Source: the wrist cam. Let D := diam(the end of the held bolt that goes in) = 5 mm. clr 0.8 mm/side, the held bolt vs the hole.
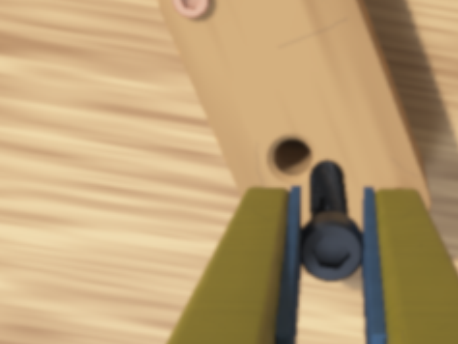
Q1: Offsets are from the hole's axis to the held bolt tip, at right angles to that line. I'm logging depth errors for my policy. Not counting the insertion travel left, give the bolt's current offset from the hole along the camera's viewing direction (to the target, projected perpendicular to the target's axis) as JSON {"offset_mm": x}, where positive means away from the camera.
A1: {"offset_mm": -8.4}
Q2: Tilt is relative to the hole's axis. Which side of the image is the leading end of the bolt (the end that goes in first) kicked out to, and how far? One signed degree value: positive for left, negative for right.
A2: 2°
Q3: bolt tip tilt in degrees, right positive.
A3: -2
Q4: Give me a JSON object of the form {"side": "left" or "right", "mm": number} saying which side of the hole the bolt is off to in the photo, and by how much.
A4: {"side": "right", "mm": 5.3}
